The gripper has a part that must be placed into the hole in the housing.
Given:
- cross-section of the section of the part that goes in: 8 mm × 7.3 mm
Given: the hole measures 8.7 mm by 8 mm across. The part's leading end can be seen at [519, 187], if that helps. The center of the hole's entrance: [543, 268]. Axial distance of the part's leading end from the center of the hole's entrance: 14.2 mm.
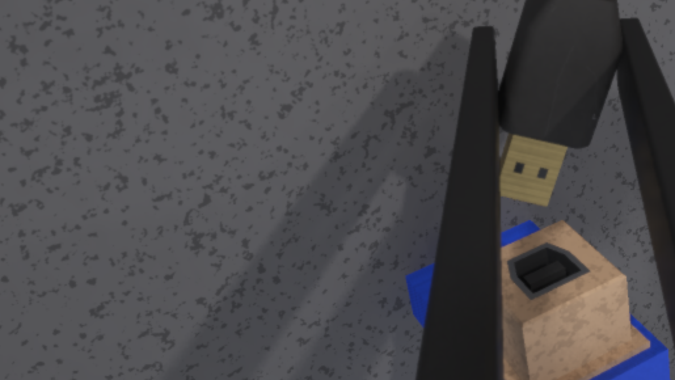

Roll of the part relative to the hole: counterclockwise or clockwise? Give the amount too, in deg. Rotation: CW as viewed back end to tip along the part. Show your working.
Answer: Across its tip, its midline runs from [494, 182] to [545, 193]
Matched to the hole, that would run from [497, 190] to [541, 185]
So it's rolled about 30° clockwise
=> Clockwise, 30°
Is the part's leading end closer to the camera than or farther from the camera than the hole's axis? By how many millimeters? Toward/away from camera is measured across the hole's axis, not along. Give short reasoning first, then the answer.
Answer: Tip at [519, 187], hole at [543, 268]
Gap along the axis ≈ 14.2 mm
Pushed straight in, it lands at [530, 262]
Its miss has a component of 7.5 px farther from the camera
Scale that way ≈ 4.19 px/mm
Offset = 7.5 / 4.19 = 1.8 mm
=> Farther, 1.8 mm
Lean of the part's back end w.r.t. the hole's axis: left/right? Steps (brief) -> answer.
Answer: Tip at [519, 187]
30 mm back along its center line: [577, 11]
If it were straight, that would be at [495, 7]
The difference has a component of 80.9 px right
At about 7.31 px/mm, that's 80.9 / 7.31 = 11.1 mm
Its back end leans asin(11.1 / 30) = 22° that way, so its tip points left
=> Right
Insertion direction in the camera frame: [0.13, 0.89, 0.44]
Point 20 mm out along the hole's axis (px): [529, 160]
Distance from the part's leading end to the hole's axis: 2.7 mm
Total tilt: 22°
